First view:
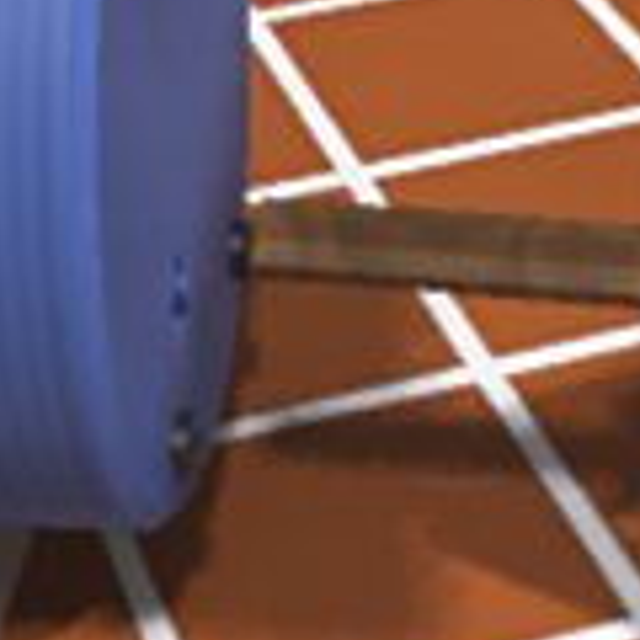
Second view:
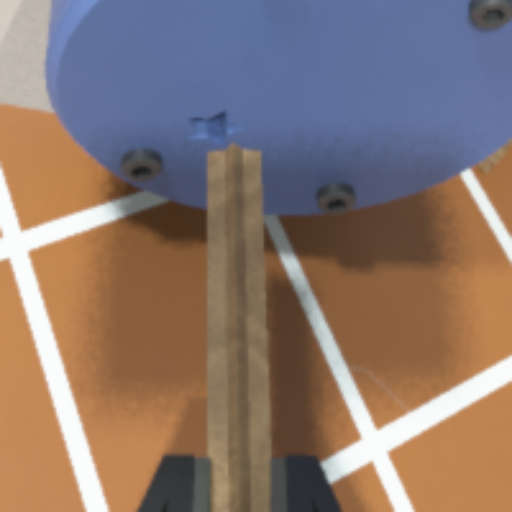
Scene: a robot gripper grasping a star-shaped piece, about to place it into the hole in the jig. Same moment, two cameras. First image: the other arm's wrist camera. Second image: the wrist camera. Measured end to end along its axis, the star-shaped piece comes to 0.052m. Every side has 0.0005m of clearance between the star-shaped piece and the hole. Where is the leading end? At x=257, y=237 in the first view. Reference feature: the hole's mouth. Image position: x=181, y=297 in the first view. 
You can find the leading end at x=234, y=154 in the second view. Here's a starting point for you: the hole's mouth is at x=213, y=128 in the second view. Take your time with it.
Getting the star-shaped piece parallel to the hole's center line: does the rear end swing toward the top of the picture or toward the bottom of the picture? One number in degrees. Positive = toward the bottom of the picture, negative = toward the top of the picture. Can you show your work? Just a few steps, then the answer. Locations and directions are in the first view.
Leading end at x=257, y=237
30 mm back along its center line: x=594, y=263
If it were straight, that would be at x=595, y=245
The difference has a component of 18.1 px toward the bottom of the picture
At about 11.4 px/mm, that's 18.1 / 11.4 = 1.6 mm
Its rear end leans asin(1.6 / 30) = 3° that way, so its leading end points toward the top of the picture
=> -3
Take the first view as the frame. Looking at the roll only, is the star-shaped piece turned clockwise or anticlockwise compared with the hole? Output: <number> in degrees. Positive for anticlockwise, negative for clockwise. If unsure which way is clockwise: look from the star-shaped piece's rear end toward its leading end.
22
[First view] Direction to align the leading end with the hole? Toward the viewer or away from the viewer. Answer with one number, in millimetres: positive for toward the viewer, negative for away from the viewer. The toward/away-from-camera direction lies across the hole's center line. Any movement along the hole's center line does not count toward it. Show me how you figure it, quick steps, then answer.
The first view: leading end at x=257, y=237, hole at x=181, y=297
The second view: leading end at x=234, y=154, hole at x=213, y=128
Let g be the gap along the axis, d the offset away from the first view's camera, and s the offset downward in the first view
s ≈ -5.6 mm
In the first view it looks 6.6 mm out along the axis: 0.98 g + 0.19 d = 6.6
In the second view it looks 2.8 mm across the axis (right is positive): 0.56 d - 0.83 s = 2.8
Solving: g = 7.4 mm, d = -3.3 mm
=> -3.3
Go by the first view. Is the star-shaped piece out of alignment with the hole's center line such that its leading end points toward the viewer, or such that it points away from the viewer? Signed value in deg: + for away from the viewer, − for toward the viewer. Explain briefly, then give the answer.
If it were straight, the star-shaped piece would be seen about 81° from end-on
It's seen about 82° from end-on
Its rear end leans 82 - 81 = 1° away from the viewer, so its leading end points toward the viewer
=> -1
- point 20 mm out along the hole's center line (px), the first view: x=400, y=303
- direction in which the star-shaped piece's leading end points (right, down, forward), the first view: [-0.99, -0.08, 0.11]
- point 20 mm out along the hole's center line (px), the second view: x=217, y=271
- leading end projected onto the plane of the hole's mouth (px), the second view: x=231, y=105
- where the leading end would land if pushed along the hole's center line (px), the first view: x=175, y=235
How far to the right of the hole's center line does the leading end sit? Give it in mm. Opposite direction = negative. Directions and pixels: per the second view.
2.9
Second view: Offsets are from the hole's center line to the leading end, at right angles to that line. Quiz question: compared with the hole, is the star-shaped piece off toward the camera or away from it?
Toward it
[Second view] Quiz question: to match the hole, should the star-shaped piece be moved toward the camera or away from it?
Away from it
